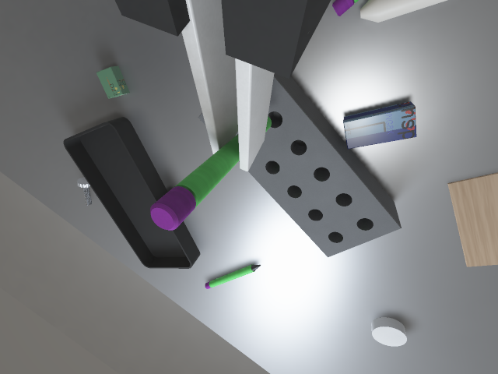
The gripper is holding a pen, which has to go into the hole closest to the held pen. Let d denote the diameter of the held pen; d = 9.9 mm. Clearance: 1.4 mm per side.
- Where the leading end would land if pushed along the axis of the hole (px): [276, 110]
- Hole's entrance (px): [274, 119]
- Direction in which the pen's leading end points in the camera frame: [0.33, -0.48, 0.81]
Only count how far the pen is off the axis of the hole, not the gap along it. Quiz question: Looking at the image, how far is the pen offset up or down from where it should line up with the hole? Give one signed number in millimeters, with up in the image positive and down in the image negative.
+7 mm
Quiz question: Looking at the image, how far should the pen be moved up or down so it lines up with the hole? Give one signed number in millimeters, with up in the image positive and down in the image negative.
-7 mm
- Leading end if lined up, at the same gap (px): [268, 126]
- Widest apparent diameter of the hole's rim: 17 px
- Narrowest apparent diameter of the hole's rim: 16 px
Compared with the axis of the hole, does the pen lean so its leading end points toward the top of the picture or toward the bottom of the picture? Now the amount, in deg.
0 degrees
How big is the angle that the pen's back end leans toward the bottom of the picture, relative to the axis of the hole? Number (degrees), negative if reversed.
0
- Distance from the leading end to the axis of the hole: 7 mm
